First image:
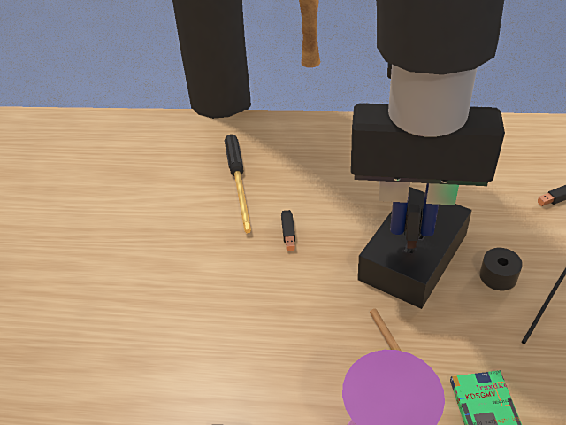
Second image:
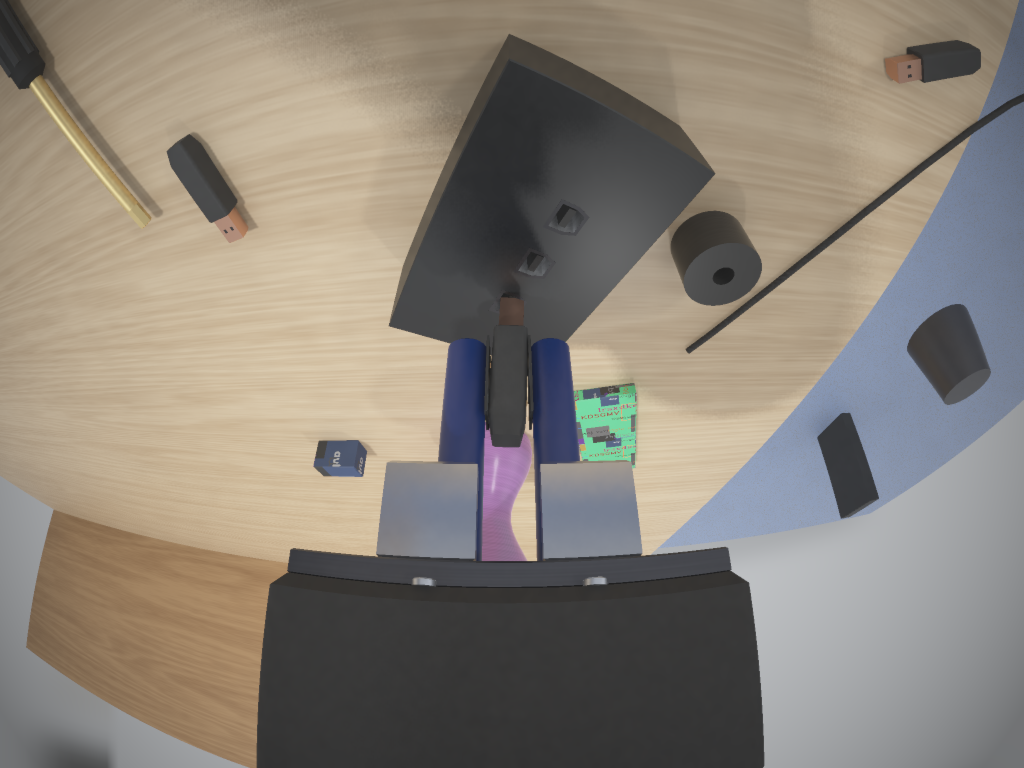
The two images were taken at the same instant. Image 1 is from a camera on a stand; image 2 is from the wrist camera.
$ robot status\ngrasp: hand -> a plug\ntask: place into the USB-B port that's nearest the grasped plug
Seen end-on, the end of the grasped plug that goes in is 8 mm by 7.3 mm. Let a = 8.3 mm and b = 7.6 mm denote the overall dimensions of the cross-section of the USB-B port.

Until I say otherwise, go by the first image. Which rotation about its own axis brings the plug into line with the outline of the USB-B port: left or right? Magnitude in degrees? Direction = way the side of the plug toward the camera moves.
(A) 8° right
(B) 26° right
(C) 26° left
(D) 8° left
C
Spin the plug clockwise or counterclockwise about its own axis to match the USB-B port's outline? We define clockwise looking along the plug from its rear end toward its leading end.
clockwise
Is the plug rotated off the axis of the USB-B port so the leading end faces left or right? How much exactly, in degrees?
2° right
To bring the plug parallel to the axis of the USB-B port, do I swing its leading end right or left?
left
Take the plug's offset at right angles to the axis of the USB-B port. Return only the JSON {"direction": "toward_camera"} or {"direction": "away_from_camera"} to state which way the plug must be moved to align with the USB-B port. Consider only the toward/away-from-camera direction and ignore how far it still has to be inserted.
{"direction": "toward_camera"}
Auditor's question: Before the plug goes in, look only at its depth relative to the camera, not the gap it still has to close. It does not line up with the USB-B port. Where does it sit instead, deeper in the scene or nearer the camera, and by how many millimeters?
Deeper in the scene, 2.7 mm
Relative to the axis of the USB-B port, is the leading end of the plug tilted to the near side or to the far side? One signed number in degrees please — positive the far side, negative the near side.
4
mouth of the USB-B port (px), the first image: [409, 249]
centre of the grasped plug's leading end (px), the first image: [411, 244]
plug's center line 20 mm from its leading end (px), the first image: [412, 229]
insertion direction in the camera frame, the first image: [0.06, 0.70, 0.71]
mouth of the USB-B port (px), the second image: [508, 304]
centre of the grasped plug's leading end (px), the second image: [512, 305]
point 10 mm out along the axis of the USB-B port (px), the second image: [508, 327]
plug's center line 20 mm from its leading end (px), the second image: [509, 357]
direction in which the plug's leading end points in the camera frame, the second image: [0.04, -0.86, 0.52]
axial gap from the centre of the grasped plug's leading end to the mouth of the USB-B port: 3.1 mm
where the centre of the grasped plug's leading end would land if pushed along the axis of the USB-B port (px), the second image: [512, 298]
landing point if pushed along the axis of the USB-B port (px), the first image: [411, 247]
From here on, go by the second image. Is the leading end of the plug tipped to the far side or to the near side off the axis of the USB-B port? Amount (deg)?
3° to the near side
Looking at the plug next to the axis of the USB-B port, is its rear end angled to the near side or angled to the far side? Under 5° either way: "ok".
ok
